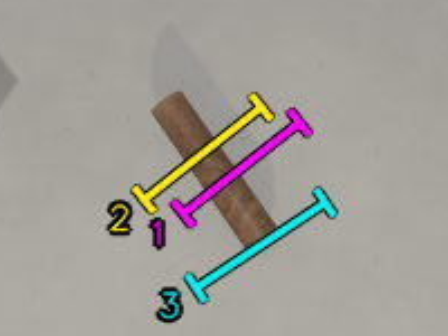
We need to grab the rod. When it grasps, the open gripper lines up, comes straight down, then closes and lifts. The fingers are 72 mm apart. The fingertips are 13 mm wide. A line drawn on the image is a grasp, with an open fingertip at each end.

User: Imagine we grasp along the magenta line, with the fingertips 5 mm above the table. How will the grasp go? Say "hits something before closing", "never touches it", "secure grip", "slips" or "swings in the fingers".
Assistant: secure grip
